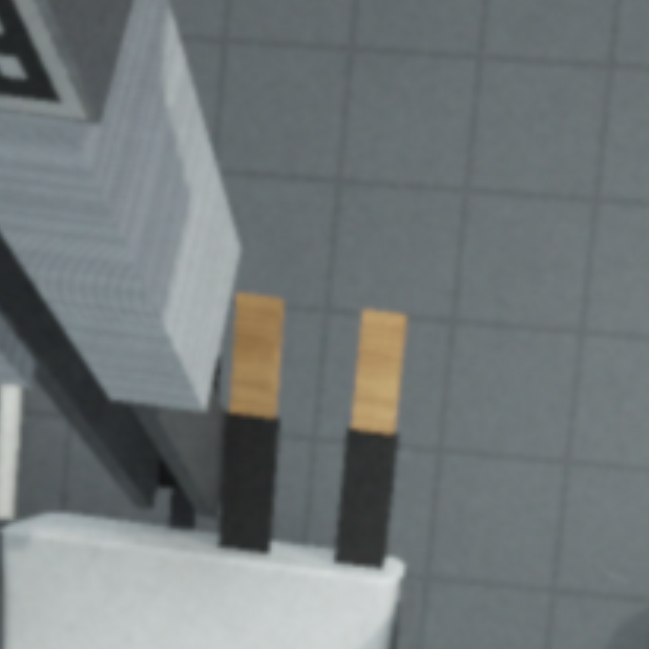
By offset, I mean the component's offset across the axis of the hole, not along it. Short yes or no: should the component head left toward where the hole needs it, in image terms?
Yes
